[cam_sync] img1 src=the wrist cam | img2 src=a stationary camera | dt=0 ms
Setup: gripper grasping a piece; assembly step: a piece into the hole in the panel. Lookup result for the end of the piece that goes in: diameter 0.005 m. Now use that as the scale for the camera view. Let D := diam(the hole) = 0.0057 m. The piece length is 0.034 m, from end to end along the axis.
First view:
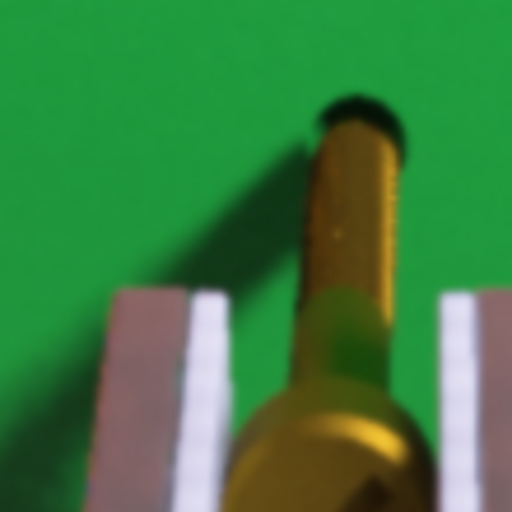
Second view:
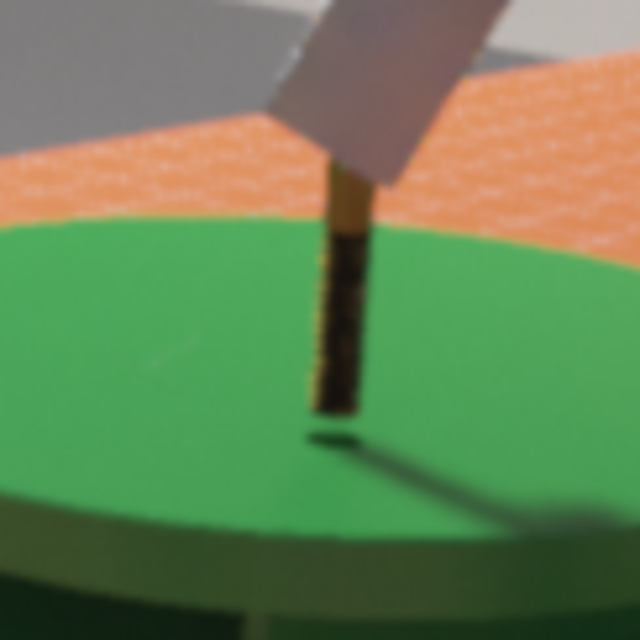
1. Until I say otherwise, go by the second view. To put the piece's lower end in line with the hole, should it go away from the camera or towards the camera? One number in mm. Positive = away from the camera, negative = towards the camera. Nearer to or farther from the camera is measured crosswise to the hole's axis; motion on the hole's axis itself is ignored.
0.1

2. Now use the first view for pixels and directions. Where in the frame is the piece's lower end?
(353, 166)

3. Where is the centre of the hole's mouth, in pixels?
(357, 146)

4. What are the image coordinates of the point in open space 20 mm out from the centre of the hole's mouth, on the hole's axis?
(345, 332)

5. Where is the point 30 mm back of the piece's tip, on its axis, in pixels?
(331, 486)

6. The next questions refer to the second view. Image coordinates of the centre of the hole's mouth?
(334, 439)

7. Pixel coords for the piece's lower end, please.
(335, 412)

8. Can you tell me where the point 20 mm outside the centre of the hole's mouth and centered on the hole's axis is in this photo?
(348, 233)

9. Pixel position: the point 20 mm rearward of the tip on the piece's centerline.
(349, 205)

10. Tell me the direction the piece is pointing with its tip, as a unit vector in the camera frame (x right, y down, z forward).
[-0.08, 0.97, 0.23]

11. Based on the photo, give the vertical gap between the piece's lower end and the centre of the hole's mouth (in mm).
2.7 mm

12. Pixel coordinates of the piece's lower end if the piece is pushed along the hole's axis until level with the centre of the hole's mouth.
(333, 440)

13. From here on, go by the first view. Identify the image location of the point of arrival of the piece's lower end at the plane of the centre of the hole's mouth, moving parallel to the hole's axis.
(354, 145)
